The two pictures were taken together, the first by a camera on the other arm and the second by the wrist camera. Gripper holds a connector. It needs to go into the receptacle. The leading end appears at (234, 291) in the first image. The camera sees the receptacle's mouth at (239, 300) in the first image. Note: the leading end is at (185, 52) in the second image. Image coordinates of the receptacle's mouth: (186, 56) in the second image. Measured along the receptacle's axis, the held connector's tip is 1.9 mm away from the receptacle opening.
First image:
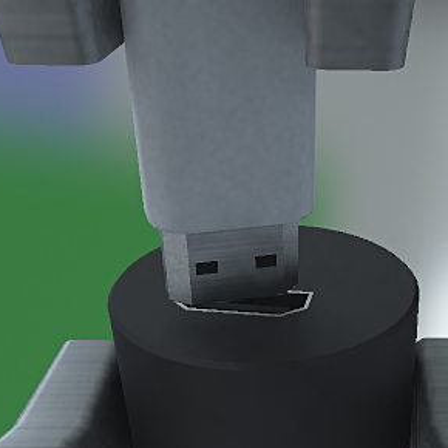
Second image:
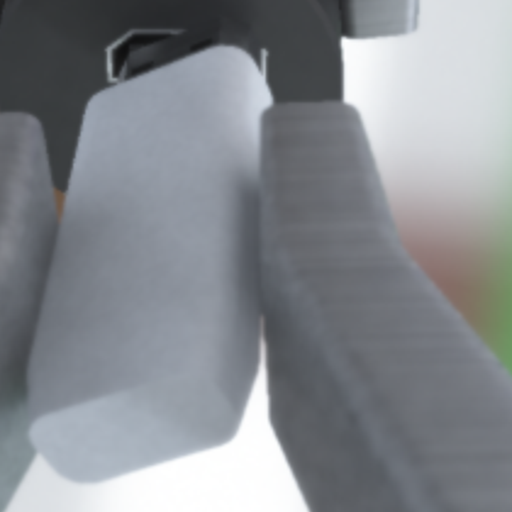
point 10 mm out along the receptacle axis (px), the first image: (232, 213)
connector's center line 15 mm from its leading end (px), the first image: (226, 152)
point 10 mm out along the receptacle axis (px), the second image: (182, 116)
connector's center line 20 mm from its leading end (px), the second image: (168, 176)
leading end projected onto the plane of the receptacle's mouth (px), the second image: (186, 41)
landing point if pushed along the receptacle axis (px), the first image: (235, 307)

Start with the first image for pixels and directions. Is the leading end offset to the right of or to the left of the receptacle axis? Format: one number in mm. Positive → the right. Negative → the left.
0

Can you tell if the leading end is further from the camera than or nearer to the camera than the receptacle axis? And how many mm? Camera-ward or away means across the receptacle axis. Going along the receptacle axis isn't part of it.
2 mm nearer

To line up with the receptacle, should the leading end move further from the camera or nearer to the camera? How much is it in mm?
2 mm further

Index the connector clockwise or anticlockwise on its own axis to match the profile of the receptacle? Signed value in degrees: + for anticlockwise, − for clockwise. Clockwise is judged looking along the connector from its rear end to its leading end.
-26

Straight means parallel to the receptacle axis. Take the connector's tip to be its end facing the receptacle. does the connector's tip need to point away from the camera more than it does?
no

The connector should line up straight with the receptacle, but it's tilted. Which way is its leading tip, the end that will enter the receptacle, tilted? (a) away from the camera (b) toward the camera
a

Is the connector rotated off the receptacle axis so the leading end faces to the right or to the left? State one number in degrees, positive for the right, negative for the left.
-2

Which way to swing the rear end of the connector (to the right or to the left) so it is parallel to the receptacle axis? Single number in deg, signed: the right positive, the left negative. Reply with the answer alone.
-2
